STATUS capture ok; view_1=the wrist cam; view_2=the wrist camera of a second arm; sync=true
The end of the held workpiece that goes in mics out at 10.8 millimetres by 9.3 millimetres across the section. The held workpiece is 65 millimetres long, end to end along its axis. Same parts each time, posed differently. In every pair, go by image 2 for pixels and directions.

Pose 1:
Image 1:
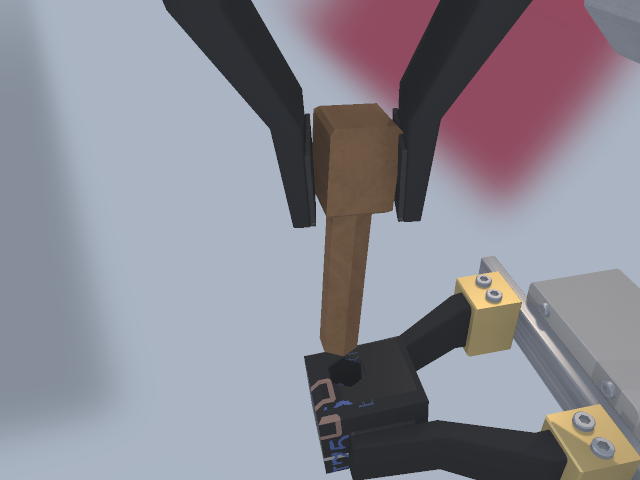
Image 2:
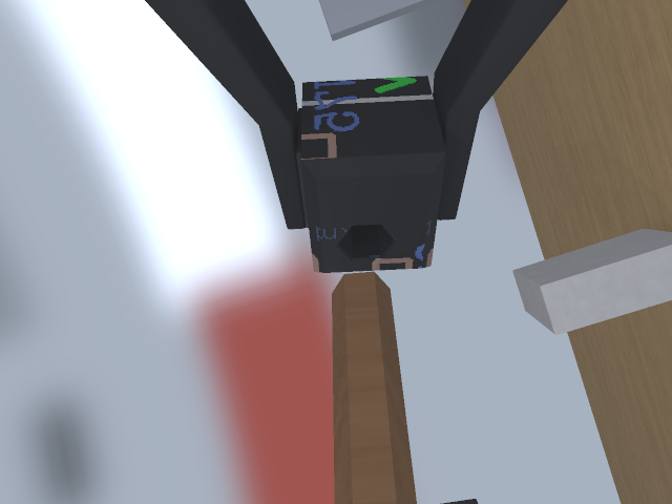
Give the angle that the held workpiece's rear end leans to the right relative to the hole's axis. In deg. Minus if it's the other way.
0.0

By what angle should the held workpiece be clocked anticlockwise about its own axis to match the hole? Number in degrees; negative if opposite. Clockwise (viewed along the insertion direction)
-3.0

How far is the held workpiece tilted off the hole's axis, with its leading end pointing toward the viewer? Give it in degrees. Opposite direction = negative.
-7.9

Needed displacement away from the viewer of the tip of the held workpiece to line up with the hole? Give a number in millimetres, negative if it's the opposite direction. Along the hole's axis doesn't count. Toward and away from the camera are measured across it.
-1.2

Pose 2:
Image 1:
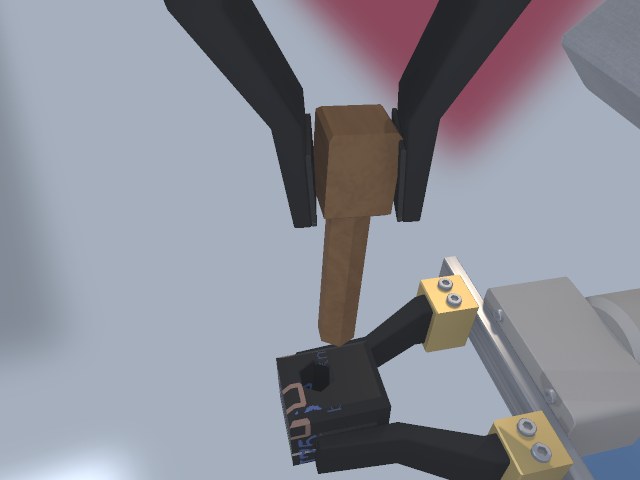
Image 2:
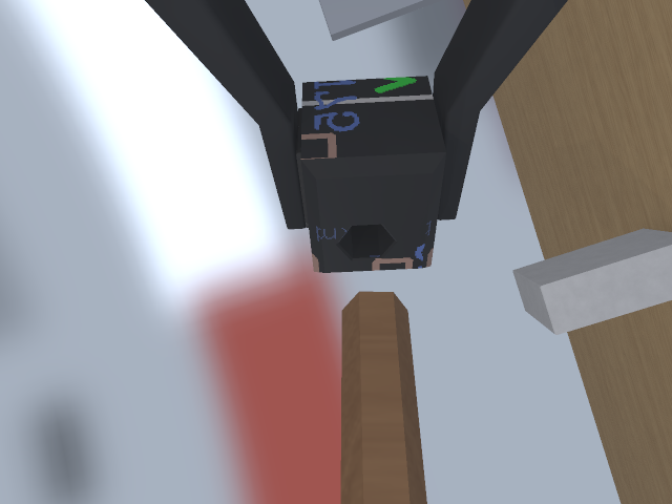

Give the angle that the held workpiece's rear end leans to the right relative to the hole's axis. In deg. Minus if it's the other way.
-1.9

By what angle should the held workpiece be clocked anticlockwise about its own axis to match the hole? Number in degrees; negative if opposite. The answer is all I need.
+2.0

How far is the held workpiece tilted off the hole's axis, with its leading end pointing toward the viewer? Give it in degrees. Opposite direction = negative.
-4.3

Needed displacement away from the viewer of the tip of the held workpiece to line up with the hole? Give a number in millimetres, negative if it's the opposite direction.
+5.8

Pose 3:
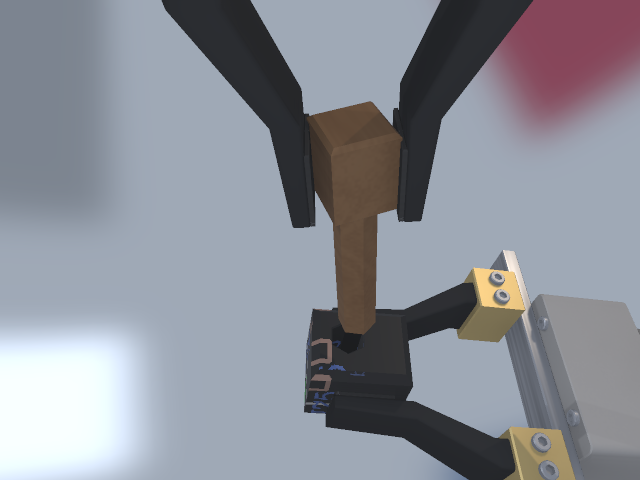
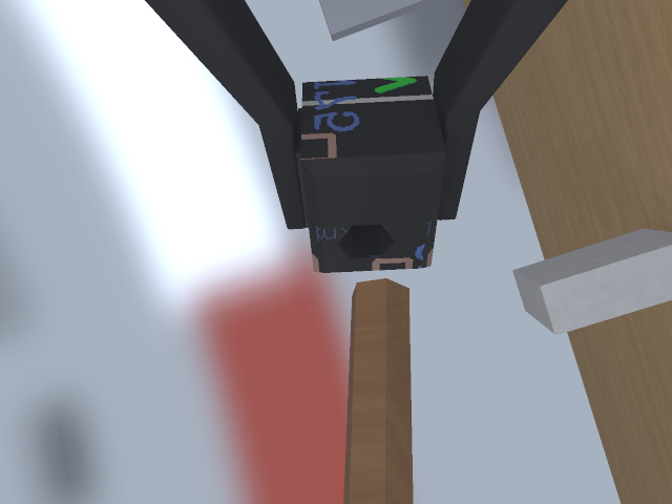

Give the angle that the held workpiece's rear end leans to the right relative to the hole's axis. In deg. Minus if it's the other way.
-5.5

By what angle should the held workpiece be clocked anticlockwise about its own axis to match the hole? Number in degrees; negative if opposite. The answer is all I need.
-19.9

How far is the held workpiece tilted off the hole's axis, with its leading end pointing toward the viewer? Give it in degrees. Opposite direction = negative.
+9.2

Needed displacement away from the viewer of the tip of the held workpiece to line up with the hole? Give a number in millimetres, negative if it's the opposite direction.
+0.6

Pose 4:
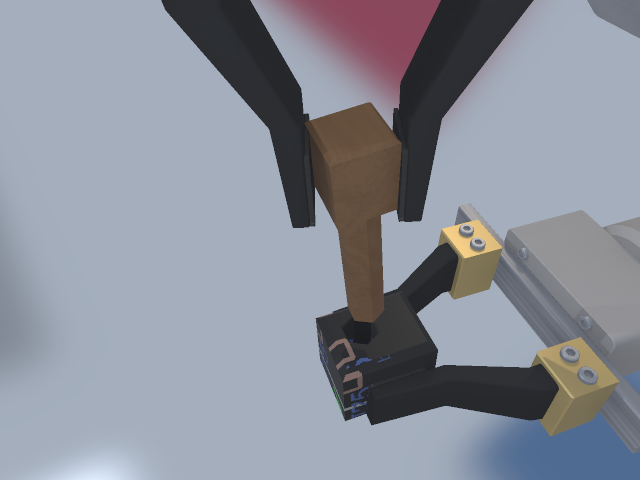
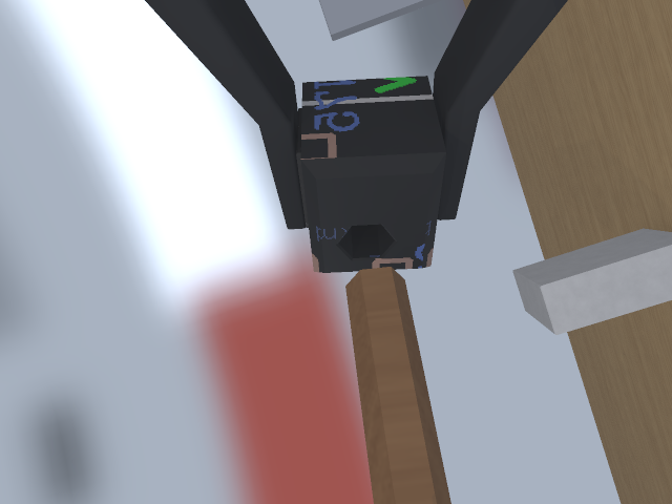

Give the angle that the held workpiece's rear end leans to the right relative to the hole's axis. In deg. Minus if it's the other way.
+3.6

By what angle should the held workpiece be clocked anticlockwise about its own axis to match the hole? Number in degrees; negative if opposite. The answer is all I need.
-0.3

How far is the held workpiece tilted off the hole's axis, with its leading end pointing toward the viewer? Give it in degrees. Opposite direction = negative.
+4.7

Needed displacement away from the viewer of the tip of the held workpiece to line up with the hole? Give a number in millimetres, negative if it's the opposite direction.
+1.5

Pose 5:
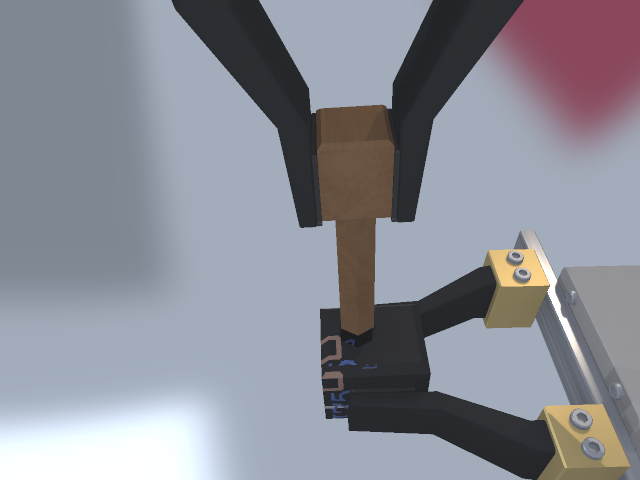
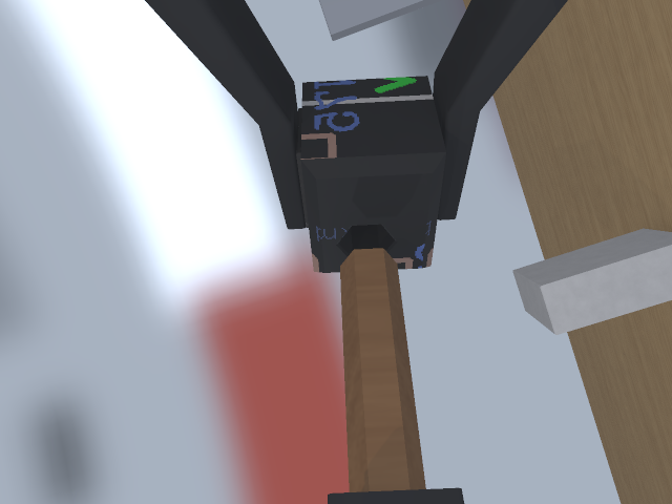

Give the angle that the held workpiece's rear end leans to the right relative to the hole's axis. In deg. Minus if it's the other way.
0.0

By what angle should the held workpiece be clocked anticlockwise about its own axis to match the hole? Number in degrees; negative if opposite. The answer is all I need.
0.0

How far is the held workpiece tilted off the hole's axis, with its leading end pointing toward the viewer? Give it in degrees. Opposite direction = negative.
0.0

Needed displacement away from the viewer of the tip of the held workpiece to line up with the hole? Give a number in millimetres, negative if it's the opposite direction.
0.0

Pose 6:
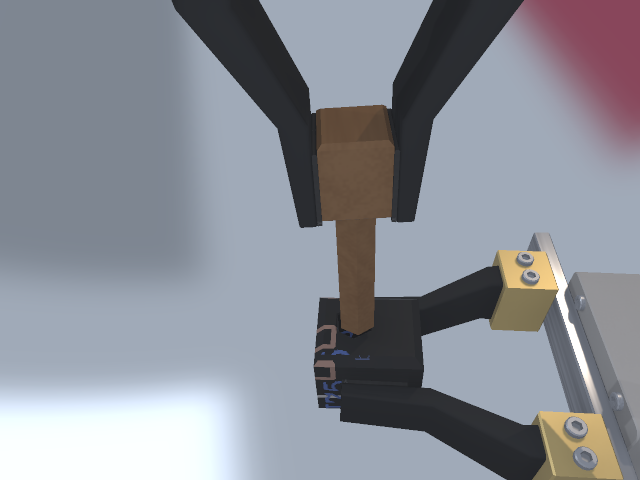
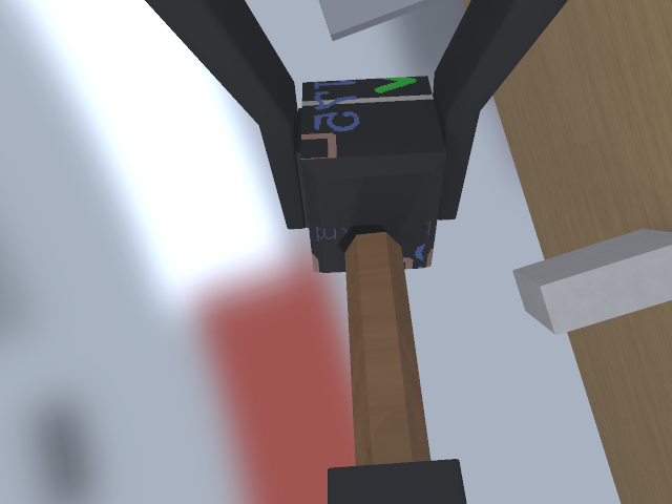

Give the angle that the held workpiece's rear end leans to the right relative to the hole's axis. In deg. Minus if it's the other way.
0.0

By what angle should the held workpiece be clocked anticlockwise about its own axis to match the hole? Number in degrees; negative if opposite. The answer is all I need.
-4.9

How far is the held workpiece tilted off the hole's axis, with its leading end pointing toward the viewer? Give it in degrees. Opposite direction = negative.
0.0

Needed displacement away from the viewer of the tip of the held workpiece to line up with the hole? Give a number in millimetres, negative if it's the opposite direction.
+0.9
